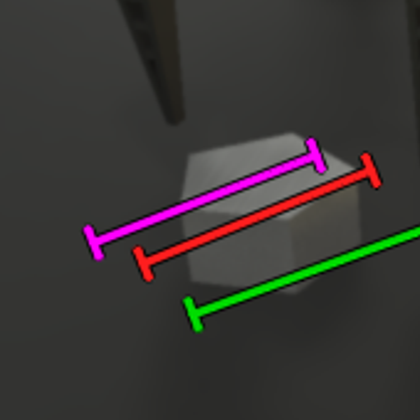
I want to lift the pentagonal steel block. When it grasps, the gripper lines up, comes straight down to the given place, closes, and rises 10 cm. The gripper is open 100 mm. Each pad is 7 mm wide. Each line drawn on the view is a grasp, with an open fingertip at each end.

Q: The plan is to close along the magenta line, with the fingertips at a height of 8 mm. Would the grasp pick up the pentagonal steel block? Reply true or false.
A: false
